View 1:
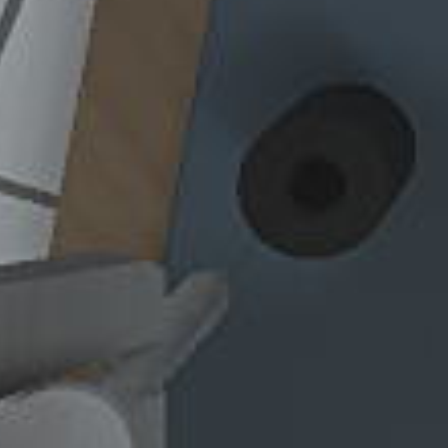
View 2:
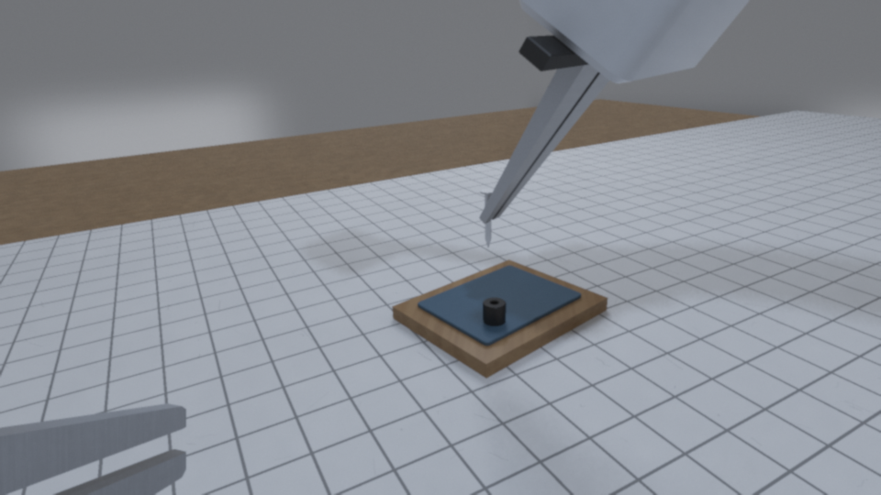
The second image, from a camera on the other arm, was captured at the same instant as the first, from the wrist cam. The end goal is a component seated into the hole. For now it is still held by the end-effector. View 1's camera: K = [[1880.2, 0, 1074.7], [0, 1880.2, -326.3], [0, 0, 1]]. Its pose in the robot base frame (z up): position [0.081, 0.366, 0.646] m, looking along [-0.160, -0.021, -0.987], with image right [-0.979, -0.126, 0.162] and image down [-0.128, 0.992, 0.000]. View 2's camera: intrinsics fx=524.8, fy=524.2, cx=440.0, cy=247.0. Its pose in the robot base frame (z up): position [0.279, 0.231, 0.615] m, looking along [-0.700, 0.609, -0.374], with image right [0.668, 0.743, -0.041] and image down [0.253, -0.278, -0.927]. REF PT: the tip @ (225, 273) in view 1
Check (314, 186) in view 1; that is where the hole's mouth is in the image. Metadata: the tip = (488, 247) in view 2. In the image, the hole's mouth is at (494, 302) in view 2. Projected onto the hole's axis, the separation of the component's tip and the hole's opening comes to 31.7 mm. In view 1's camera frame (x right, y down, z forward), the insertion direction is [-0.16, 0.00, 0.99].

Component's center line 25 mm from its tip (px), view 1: (89, 423)
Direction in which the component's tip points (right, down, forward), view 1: [-0.16, 0.00, 0.99]
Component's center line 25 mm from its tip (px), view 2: (487, 199)
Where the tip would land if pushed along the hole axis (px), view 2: (488, 303)
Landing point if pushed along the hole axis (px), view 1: (335, 151)
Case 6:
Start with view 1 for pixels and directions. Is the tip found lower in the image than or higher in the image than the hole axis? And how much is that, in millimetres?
Higher, 2.8 mm
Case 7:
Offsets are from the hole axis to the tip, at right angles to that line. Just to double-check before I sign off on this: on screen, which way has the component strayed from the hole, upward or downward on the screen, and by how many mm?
Upward, 2.8 mm
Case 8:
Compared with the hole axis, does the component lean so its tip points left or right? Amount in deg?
0.0 degrees
